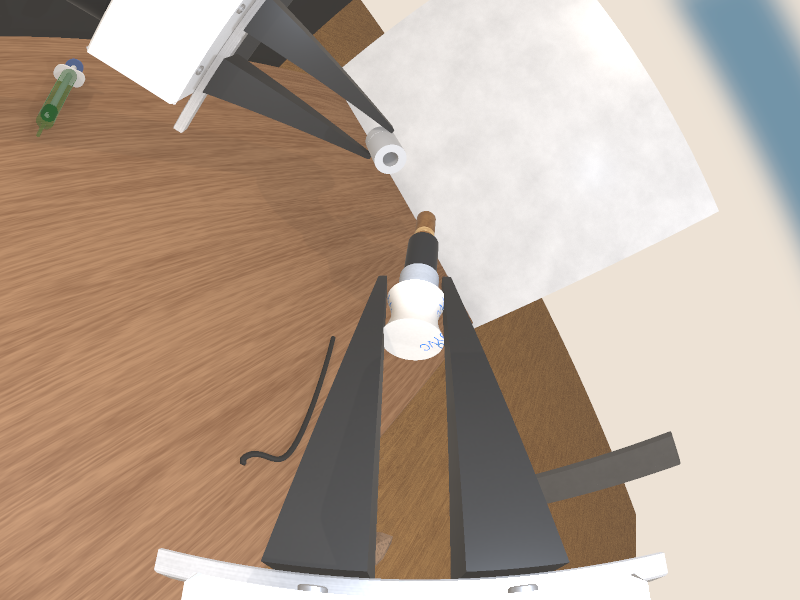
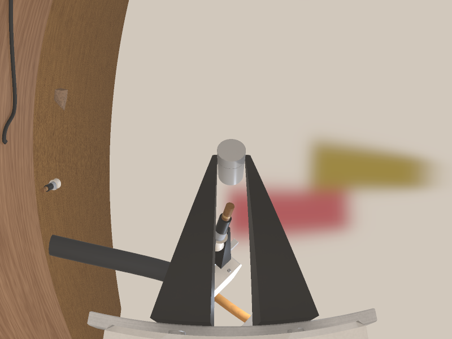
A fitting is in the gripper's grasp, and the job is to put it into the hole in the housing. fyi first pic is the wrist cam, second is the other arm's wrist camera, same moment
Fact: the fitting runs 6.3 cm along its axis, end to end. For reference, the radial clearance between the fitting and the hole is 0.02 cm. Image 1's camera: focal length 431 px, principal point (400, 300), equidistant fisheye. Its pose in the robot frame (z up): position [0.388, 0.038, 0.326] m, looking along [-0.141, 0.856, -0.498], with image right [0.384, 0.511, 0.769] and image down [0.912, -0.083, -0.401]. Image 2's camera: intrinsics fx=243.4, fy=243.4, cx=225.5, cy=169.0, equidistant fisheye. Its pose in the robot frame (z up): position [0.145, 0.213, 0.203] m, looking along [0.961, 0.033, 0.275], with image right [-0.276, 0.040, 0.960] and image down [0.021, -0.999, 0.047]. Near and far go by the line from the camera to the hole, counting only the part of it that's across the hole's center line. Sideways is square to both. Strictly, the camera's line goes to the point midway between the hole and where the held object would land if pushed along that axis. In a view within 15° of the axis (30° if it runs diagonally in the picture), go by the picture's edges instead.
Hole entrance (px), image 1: (390, 159)
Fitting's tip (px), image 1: (426, 218)
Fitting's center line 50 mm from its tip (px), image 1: (415, 308)
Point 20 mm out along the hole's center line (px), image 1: (400, 177)
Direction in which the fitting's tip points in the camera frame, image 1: [0.11, -0.70, 0.71]
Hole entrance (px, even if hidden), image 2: (230, 174)
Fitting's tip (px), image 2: (230, 205)
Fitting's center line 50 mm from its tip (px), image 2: (217, 237)
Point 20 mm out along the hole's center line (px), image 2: (230, 189)
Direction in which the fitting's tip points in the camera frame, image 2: [0.24, -0.73, -0.64]
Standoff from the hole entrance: 53 mm
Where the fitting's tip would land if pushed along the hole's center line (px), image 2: (231, 170)
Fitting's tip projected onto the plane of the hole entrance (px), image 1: (396, 161)
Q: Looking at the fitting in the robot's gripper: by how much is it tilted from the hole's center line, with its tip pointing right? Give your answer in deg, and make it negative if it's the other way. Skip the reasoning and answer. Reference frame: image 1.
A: 18
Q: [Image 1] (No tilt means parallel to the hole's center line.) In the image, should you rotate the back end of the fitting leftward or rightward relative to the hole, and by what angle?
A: Rightward, 18°
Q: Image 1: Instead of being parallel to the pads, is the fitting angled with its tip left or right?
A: Right
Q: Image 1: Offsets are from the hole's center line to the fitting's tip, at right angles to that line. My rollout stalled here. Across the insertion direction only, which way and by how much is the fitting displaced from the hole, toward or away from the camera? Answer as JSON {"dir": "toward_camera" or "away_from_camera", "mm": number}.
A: {"dir": "away_from_camera", "mm": 3}
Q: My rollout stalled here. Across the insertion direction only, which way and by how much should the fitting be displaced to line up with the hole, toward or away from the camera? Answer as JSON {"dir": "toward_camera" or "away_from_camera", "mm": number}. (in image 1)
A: {"dir": "toward_camera", "mm": 3}
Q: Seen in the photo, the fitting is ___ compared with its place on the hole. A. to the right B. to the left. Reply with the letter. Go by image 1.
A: A
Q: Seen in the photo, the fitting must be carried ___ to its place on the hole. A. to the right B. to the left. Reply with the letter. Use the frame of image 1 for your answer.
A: B
